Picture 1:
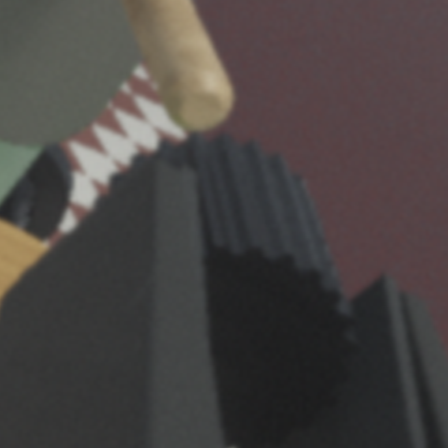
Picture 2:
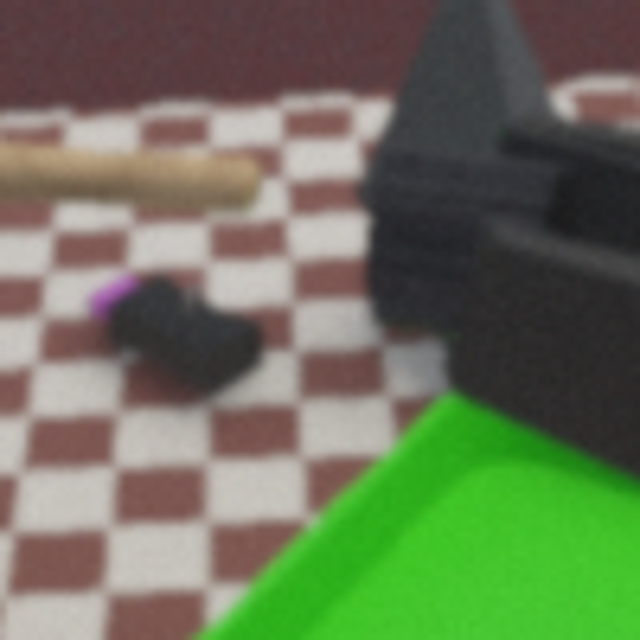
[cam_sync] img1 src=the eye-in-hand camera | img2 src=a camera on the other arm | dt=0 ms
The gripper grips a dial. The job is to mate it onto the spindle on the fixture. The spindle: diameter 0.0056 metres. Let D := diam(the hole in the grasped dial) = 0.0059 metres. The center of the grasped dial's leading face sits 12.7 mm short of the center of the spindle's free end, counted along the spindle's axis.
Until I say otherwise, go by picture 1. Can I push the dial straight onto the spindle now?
Not yet. Swing the dial's tail end 4° right and 7° to the far side, pivoting on its leading end. Shift the dial 0.0037 m right and 0.0020 m to the near side. Then guide it straight on.
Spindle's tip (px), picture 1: (201, 108)
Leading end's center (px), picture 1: (201, 234)
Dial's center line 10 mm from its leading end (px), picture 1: (216, 306)
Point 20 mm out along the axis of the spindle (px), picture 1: (263, 251)
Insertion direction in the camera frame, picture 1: [-0.18, -0.40, 0.90]
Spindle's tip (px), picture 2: (258, 186)
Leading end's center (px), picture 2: (389, 234)
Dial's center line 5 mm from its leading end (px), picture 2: (440, 241)
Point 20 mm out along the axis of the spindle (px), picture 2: (464, 198)
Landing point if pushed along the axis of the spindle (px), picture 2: (260, 226)
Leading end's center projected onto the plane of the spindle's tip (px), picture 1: (166, 145)
